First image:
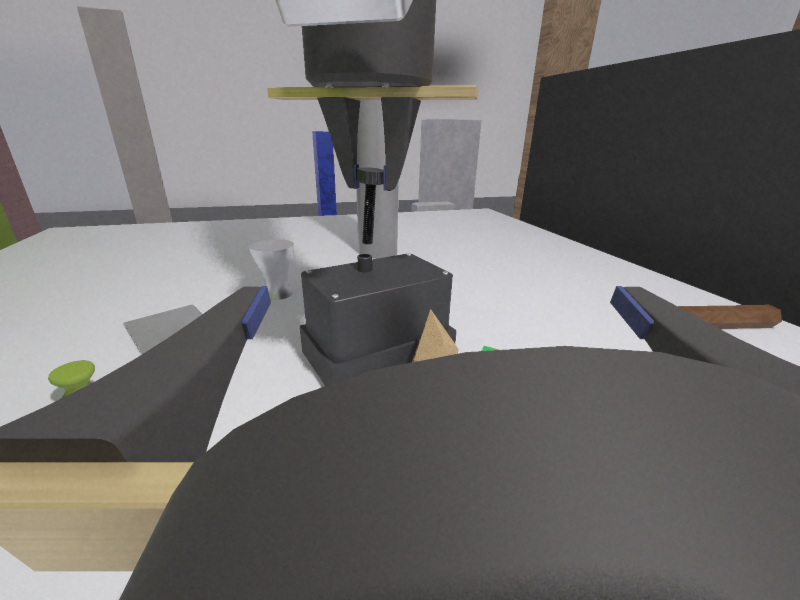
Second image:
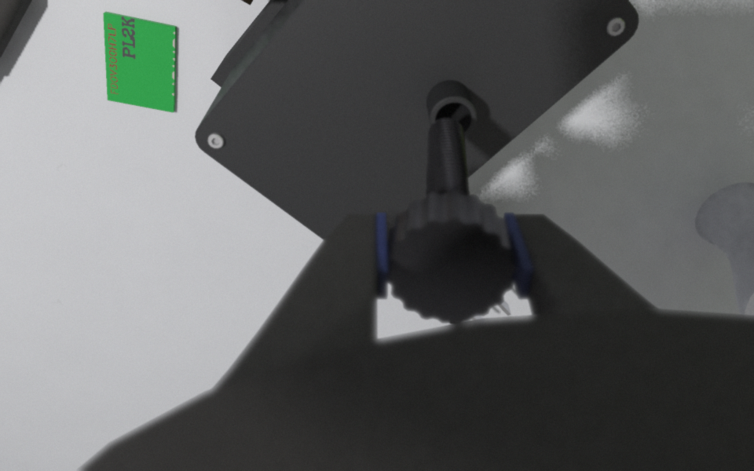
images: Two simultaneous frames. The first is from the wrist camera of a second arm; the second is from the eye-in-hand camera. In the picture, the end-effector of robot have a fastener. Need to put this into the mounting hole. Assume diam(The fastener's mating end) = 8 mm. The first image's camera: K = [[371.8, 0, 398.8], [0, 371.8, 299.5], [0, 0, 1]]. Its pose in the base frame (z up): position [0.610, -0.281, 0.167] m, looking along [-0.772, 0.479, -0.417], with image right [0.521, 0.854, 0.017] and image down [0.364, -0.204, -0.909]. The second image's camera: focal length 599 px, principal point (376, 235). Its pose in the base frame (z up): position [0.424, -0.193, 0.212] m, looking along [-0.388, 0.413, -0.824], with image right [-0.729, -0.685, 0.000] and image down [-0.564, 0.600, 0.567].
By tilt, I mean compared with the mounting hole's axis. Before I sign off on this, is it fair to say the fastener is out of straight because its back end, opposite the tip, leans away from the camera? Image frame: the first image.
No

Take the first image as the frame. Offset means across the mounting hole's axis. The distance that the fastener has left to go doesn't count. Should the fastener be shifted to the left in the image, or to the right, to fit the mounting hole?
It should be shifted to the left.

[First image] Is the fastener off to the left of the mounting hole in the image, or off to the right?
It's off to the right.

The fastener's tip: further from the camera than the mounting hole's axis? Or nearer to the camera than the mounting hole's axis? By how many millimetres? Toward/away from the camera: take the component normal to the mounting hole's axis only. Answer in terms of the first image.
nearer, 2 mm

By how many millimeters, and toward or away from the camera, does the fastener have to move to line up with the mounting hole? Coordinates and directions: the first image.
2 mm away from the camera.
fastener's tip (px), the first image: (367, 243)
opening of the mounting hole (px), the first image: (364, 255)
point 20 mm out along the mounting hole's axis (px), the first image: (364, 229)
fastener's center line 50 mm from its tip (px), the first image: (371, 171)
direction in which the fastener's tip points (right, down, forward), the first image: [-0.09, 0.89, 0.45]
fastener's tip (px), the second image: (446, 133)
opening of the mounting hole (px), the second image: (453, 119)
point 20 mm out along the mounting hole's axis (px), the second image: (463, 159)
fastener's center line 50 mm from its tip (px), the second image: (449, 270)
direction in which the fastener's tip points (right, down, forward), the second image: [0.09, -0.55, 0.83]
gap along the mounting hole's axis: 10 mm
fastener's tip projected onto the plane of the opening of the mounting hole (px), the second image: (441, 114)
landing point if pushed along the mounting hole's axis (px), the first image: (367, 256)
